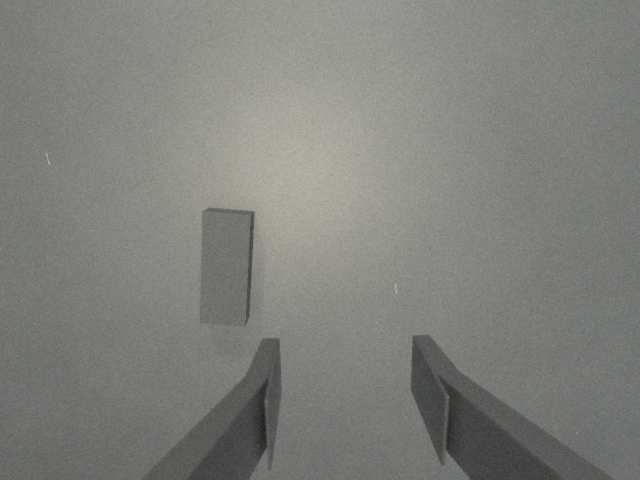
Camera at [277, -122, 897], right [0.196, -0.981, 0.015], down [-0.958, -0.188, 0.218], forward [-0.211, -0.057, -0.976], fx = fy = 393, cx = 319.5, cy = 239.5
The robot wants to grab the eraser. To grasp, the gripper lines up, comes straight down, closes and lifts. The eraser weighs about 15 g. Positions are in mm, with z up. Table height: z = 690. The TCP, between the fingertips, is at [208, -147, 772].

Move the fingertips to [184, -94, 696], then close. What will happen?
It's held firmly, and lifts cleanly.

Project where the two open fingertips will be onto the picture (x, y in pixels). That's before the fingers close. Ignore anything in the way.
[188, 313] and [273, 311]

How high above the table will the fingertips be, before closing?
6 mm

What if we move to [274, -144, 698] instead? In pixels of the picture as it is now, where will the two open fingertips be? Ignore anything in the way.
[310, 168] and [402, 166]
